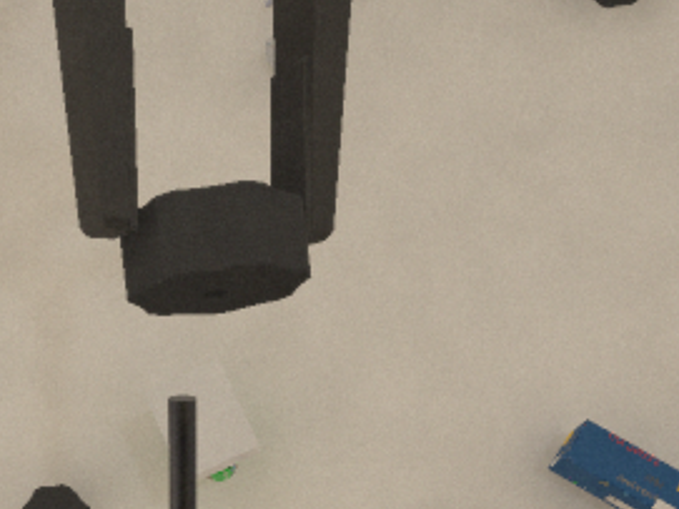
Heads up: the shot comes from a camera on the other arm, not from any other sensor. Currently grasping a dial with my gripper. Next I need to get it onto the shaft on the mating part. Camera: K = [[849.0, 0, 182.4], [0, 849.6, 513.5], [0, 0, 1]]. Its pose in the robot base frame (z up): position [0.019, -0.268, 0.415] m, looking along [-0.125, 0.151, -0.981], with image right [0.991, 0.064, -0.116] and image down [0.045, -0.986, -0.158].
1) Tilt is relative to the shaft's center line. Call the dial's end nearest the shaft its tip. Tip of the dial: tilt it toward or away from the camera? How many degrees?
Away, 20.1°
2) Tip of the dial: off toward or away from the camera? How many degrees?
Toward, 20.1°
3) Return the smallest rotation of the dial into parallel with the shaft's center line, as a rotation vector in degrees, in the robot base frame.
[19, 5, -8]
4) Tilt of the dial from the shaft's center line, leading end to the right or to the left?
right
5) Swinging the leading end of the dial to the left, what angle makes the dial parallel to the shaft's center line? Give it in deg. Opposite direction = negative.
7.1
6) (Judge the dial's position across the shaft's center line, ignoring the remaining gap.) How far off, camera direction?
3 mm too far from the camera.
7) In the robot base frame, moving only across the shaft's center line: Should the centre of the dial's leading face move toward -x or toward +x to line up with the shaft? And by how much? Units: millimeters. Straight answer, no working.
-x, 6 mm
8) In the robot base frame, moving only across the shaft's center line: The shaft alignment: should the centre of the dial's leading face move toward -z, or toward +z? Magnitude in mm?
+z, 4 mm
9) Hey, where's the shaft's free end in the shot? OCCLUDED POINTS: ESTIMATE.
x=182, y=398
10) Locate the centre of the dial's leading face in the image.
x=219, y=293
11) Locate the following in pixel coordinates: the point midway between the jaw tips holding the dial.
x=210, y=239
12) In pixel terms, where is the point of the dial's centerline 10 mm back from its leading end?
x=212, y=237
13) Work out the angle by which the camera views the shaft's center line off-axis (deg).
77.2°
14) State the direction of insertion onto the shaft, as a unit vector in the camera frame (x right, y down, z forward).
[0.00, 0.94, 0.35]
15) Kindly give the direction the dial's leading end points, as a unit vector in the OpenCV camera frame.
[0.12, 0.99, 0.00]
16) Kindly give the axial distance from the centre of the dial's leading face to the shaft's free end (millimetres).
18 mm
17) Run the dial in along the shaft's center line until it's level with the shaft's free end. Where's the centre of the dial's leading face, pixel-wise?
x=217, y=394
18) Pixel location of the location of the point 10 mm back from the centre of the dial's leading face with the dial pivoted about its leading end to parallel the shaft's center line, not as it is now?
x=219, y=234
